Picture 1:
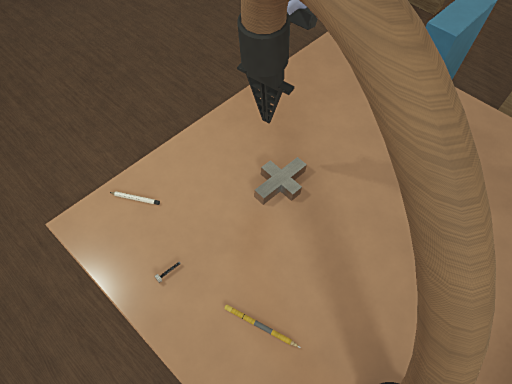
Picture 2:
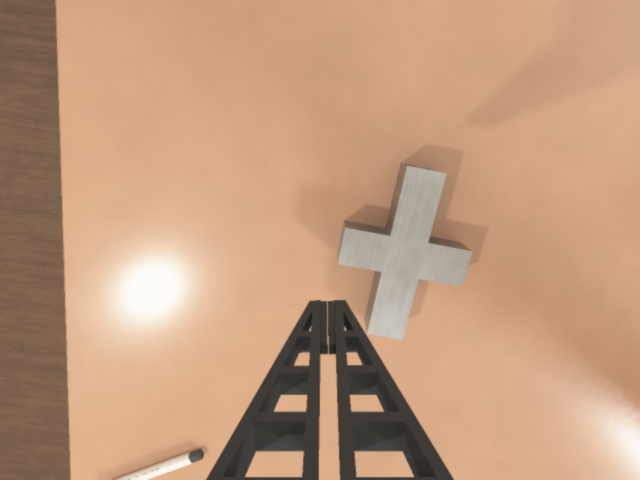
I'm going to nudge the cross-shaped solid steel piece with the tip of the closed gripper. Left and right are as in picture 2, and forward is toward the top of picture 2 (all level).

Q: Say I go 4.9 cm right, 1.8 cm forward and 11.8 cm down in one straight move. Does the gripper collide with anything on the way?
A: Yes
